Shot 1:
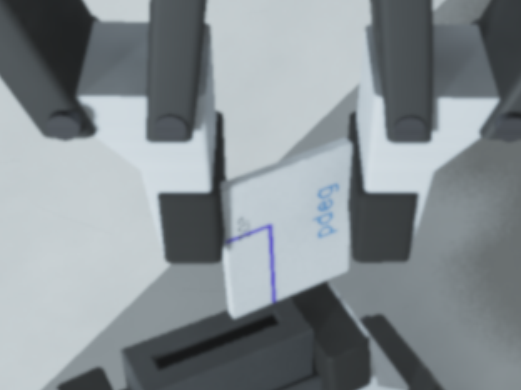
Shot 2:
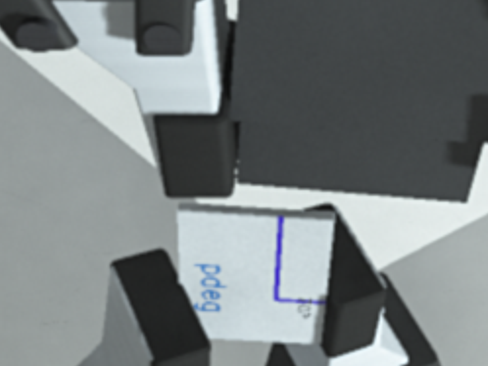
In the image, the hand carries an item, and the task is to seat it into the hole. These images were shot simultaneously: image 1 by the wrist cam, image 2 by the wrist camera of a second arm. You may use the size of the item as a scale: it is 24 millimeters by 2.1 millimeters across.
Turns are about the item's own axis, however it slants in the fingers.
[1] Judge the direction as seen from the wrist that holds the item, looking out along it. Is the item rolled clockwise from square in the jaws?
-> no
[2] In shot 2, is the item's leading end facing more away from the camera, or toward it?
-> toward
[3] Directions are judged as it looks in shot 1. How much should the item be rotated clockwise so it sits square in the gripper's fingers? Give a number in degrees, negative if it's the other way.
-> 26.9
